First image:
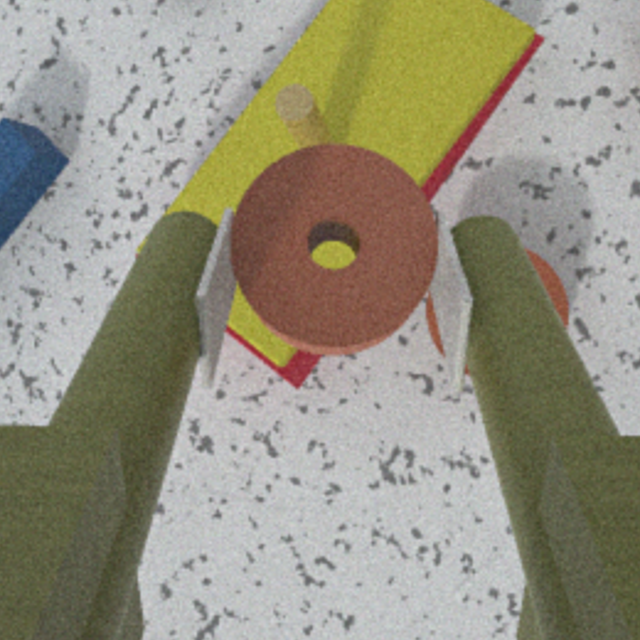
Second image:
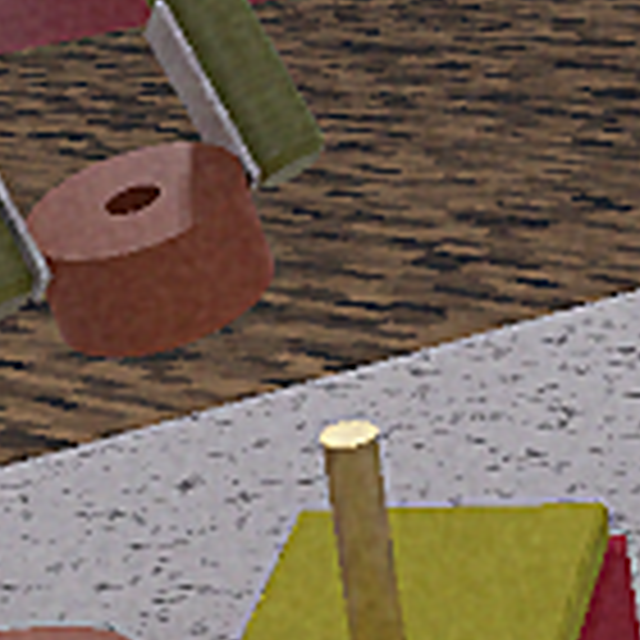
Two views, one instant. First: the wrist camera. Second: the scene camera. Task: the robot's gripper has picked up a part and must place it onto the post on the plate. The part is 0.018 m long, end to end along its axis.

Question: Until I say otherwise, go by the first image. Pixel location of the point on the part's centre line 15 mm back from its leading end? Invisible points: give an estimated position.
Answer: (333, 246)
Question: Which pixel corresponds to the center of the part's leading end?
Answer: (333, 263)
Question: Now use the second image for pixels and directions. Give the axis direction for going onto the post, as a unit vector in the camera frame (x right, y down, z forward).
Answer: [0.11, 0.92, 0.38]
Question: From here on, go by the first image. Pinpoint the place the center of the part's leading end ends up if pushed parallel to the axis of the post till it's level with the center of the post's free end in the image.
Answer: (343, 275)
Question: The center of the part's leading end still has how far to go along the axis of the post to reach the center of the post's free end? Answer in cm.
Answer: 1.30 cm
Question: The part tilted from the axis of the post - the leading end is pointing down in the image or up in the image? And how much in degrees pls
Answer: 0°
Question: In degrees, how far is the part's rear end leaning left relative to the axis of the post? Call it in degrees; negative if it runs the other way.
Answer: -10
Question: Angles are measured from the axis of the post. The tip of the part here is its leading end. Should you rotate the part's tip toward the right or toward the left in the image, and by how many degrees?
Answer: Toward the right, 10°
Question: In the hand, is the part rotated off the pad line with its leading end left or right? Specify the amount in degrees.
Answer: 0°
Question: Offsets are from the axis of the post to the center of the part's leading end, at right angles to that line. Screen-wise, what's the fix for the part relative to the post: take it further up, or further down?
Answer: Take it further up on the screen.
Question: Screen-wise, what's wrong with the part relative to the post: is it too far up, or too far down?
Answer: It's too far down on the screen.
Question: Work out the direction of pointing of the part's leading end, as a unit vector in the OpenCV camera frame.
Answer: [0.01, 0.19, 0.98]
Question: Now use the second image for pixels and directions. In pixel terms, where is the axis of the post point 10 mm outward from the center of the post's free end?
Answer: (339, 374)
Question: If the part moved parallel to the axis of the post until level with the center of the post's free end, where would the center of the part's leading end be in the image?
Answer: (179, 372)
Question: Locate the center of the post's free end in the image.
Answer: (348, 434)
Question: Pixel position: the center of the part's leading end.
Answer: (167, 297)
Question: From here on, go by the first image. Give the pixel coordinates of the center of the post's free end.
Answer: (293, 102)
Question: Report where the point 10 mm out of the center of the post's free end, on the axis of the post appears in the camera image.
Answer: (283, 83)
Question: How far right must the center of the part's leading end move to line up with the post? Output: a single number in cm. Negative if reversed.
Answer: -1.08
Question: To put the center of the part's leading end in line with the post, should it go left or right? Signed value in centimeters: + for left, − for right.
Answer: 1.08
